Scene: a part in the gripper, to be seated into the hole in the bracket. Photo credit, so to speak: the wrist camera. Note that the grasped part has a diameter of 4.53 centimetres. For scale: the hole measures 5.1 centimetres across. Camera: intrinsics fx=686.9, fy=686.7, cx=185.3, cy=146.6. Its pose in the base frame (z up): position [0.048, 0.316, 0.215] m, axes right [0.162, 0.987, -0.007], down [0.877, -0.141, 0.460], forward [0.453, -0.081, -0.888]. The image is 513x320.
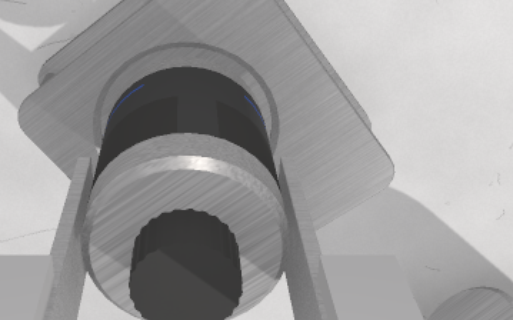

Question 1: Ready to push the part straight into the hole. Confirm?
Yes. It's lined up and straight, so slide it straight in.

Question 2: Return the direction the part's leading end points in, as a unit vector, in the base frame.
[0.00, -0.01, -1.00]

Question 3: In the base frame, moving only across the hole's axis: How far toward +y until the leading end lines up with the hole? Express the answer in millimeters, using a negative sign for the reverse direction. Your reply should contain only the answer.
-0.2

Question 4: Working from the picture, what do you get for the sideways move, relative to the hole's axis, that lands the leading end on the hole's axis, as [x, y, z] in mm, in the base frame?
[1.6, -0.2, 0.0]

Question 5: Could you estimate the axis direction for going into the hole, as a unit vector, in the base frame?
[0.00, 0.00, -1.00]
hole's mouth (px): [185, 131]
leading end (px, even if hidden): [185, 128]
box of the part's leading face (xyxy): [115, 61, 256, 188]
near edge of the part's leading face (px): [186, 61]
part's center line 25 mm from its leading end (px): [185, 170]
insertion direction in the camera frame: [0.01, -0.46, 0.89]
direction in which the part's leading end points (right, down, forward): [0.00, -0.46, 0.89]
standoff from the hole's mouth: 1.2 mm
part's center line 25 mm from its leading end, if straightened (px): [185, 170]
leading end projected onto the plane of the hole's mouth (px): [185, 126]
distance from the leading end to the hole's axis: 1.6 mm
